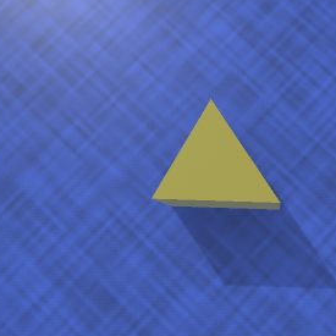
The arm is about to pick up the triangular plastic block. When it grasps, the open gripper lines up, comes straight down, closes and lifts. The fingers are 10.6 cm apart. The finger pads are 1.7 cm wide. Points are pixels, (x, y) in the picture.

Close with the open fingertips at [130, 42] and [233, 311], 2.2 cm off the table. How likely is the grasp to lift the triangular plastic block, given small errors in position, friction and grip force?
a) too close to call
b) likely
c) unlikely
a
